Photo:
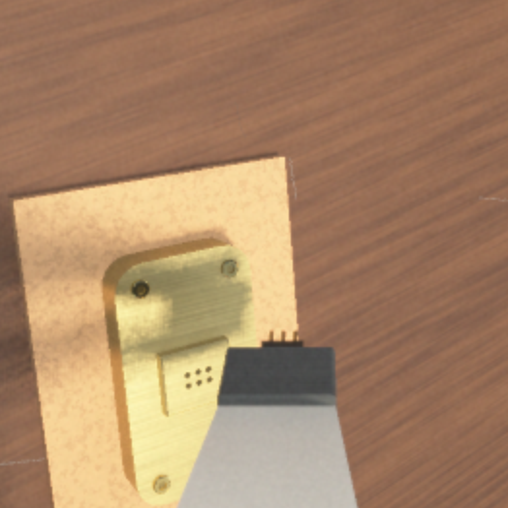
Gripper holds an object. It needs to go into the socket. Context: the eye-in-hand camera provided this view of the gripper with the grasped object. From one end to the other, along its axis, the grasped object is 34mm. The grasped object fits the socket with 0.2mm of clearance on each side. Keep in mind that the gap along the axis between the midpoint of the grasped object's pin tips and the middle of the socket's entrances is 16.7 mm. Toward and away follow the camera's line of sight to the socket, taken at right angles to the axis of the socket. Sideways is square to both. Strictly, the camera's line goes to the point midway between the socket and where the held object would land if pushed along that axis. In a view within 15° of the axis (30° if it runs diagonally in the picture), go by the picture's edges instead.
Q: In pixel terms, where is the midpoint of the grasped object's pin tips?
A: (283, 337)

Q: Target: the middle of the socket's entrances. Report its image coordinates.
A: (198, 377)

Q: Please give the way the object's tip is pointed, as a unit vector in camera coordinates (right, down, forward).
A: [0.00, -0.32, 0.95]

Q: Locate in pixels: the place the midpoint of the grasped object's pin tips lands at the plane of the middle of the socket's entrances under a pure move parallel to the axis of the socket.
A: (248, 316)

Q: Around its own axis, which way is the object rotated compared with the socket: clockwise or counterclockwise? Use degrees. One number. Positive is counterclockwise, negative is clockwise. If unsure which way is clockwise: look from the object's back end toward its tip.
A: -2

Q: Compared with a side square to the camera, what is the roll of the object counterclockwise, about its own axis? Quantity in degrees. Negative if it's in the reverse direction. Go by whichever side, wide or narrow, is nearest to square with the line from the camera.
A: 5

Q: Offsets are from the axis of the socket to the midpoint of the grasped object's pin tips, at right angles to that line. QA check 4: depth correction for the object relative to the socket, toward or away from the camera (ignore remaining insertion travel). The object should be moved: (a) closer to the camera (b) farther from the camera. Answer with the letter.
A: a

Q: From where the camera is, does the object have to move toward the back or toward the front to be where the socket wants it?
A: front

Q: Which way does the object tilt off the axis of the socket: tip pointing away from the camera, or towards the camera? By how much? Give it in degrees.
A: Hard to tell from this view: probably between 9° towards and 23° away. A closer look or another angle would help.

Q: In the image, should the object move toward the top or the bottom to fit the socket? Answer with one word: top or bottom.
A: bottom

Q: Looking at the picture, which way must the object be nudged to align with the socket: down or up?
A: Down

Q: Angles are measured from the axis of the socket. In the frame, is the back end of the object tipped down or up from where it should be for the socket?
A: down

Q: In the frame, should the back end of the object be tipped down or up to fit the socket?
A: up
